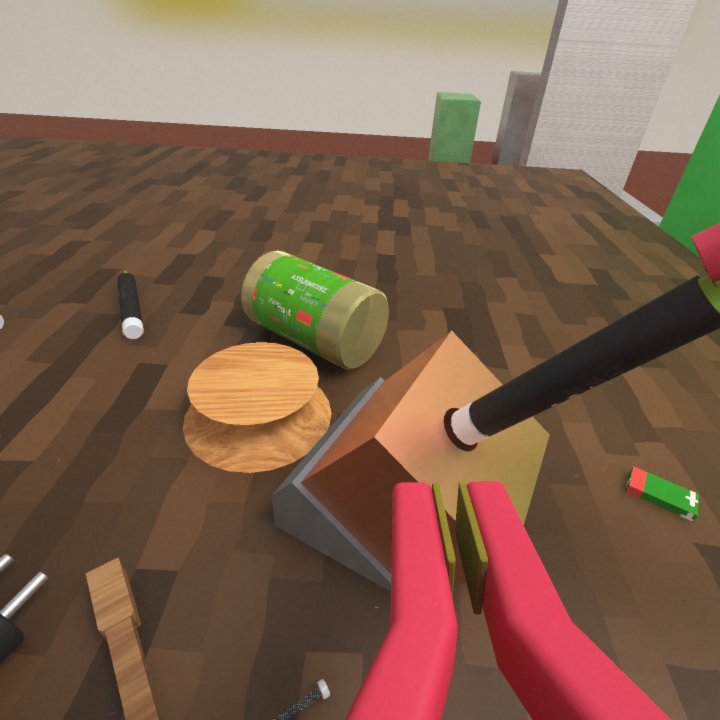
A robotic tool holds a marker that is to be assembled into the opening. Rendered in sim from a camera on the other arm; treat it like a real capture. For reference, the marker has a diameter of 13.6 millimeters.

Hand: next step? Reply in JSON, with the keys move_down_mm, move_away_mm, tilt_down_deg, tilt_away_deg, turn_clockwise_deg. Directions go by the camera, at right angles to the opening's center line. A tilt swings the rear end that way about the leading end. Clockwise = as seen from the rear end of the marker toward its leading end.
{"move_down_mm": -0.1, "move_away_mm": 1.4, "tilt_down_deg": 0, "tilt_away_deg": 0, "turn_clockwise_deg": 0}

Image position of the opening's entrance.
[461, 429]

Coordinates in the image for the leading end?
[463, 428]

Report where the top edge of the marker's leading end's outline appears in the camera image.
[455, 414]

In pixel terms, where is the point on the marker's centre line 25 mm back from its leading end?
[514, 401]

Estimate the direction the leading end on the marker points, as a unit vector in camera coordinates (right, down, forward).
[-0.53, 0.47, 0.70]

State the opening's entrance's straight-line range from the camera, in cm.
17.6 cm

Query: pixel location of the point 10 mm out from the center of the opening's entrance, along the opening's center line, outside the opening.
[480, 419]

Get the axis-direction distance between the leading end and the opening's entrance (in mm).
2

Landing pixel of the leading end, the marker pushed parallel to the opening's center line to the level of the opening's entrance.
[459, 430]

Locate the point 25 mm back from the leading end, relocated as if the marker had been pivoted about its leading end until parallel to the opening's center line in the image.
[515, 401]
